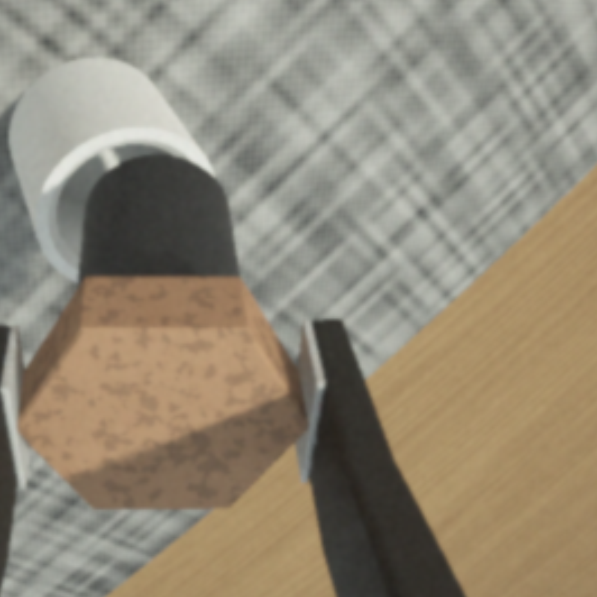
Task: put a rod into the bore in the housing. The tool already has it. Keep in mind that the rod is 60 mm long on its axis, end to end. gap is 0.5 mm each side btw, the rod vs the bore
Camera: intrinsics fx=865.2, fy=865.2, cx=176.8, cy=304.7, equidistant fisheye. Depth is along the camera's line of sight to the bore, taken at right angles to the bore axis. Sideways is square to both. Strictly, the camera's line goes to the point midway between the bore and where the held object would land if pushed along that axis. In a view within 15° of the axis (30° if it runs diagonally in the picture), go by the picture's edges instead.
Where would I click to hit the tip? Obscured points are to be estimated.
(157, 213)

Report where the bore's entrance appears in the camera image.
(128, 212)

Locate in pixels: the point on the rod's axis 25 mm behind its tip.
(159, 287)

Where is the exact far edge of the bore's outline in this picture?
(155, 262)

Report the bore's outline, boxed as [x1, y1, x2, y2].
[57, 147, 197, 272]

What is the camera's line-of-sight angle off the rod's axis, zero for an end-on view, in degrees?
32

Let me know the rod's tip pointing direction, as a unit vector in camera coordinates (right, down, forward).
[-0.03, -0.62, 0.79]

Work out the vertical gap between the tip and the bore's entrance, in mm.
6

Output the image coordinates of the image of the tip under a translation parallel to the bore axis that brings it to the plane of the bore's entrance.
(148, 197)

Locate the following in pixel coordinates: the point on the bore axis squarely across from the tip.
(136, 228)

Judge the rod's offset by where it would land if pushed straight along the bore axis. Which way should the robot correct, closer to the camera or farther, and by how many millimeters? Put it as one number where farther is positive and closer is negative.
+1 mm

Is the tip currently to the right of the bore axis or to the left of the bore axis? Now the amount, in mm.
5 mm right

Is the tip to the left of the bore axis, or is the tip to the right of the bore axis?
right

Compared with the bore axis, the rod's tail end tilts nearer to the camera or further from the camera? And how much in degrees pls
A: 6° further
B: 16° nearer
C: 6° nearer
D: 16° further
C

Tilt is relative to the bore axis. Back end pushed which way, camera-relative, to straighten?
Away from the camera.
